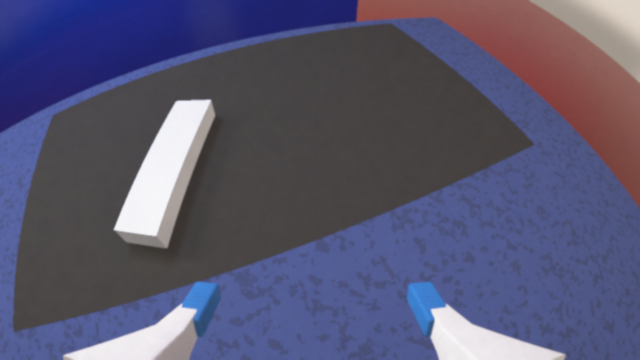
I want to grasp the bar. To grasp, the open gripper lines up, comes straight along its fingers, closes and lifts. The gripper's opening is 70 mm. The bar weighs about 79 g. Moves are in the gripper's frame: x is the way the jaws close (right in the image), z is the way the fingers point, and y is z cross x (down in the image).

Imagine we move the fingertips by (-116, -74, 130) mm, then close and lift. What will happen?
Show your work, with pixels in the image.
Open fingertips: (132, 110) and (207, 103)
Their height above the table: 40 mm
Way in: clear.
Between the pads: nothing. They close 27 mm to the side of it.
Answer: The fingers miss it, and close on air.
